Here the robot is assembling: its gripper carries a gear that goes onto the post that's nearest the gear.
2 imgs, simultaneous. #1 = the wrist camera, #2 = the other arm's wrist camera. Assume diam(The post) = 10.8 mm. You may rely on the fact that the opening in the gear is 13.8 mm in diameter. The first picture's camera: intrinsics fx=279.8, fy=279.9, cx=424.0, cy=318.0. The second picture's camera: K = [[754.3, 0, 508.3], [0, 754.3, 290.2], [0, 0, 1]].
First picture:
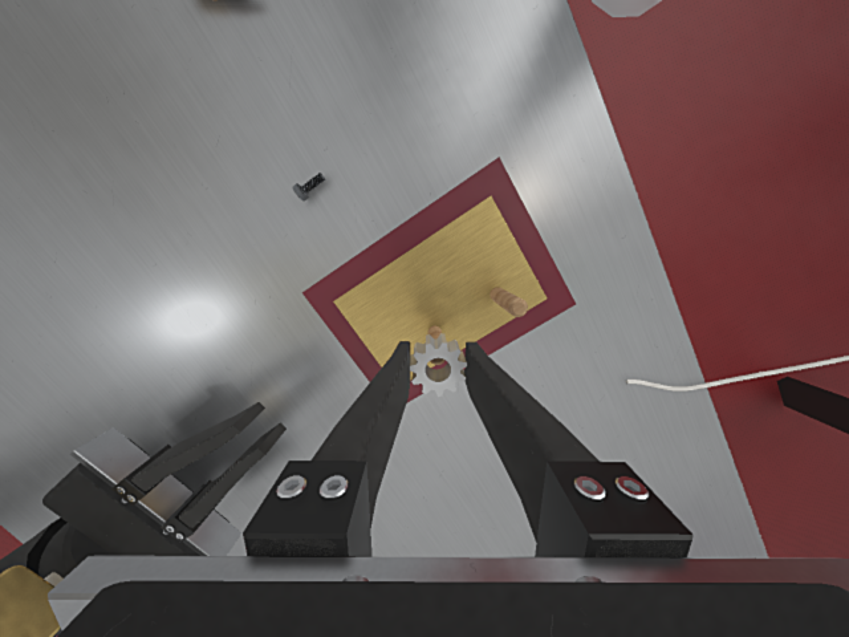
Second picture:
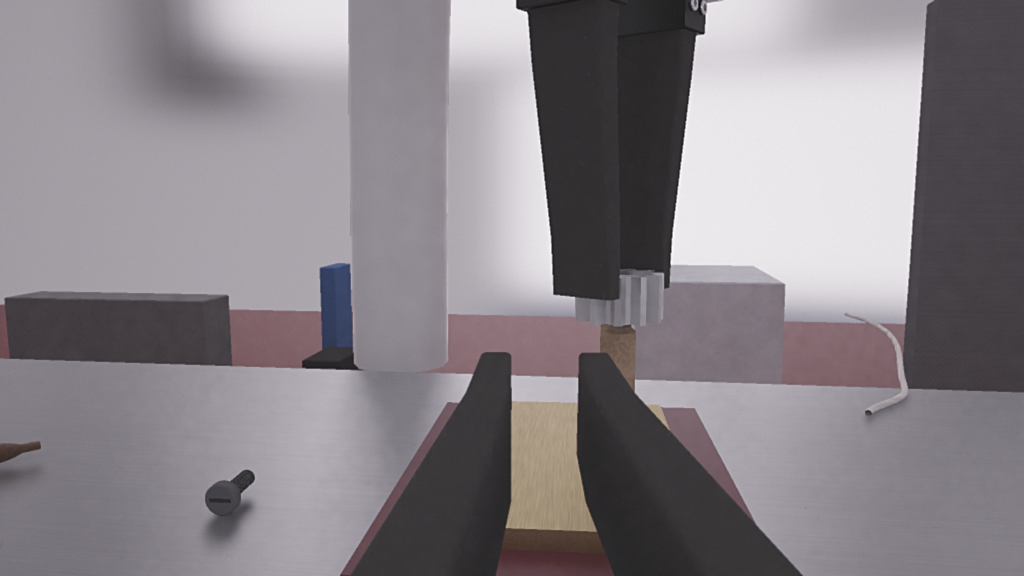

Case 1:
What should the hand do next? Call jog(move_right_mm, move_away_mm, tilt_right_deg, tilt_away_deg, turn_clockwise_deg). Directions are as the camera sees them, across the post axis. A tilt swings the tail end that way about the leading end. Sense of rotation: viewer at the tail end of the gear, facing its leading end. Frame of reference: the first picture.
jog(0.4, 0.7, 0, 0, 0)
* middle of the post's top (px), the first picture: (437, 357)
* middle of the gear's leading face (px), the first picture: (436, 358)
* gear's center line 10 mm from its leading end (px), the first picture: (437, 365)
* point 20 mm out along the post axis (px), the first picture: (439, 372)
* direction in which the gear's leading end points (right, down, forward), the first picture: [0.00, -0.24, 0.97]
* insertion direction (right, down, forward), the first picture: [0.00, -0.24, 0.97]
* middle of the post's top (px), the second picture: (620, 325)
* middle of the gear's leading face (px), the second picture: (618, 318)
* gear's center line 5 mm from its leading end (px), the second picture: (618, 304)
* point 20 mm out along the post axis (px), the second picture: (621, 269)
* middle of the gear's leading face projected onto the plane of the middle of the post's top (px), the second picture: (618, 325)
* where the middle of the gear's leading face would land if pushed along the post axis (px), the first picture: (436, 356)
